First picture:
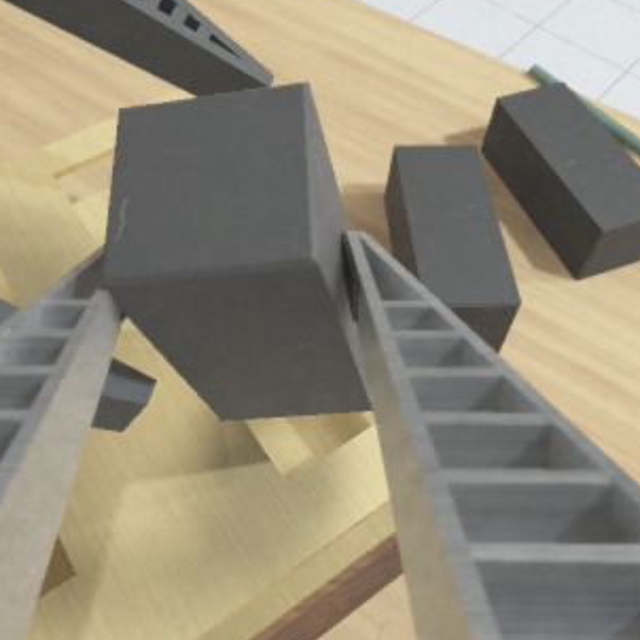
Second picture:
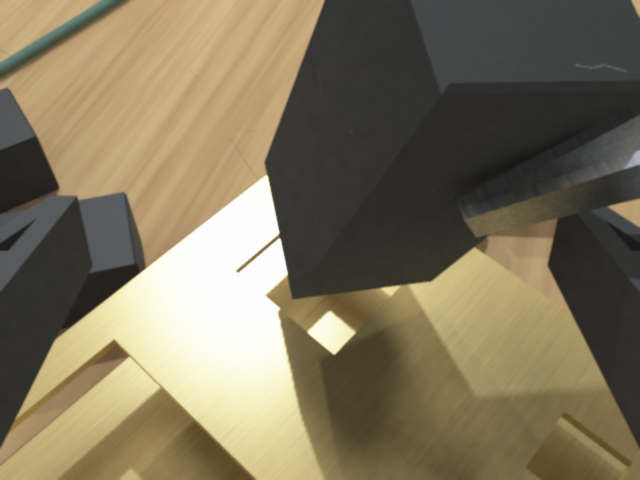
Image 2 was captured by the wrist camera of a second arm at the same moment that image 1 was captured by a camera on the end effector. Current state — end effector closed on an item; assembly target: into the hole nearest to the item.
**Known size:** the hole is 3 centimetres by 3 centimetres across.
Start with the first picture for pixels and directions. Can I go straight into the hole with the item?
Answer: No. Tilt the item's rear end 12 deg right and 11 deg away from the camera, pivoting on its tip. Twist it 34 deg counterclockwise, as seen from its rear end. Move the item 3 mm right and 2 mm away from the camera. Then guide it straight in.
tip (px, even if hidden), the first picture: (294, 343)
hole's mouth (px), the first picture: (303, 386)
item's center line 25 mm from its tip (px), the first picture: (268, 293)
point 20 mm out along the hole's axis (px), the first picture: (309, 338)
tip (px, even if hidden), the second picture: (346, 223)
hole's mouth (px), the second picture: (327, 268)
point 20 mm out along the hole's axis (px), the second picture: (333, 216)
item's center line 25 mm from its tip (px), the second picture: (391, 160)
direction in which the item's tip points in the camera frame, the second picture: [-0.26, 0.39, 0.88]
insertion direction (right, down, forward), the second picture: [-0.05, 0.57, 0.82]
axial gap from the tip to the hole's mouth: 21 mm
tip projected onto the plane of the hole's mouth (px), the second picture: (338, 278)
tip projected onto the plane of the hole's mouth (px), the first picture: (289, 393)
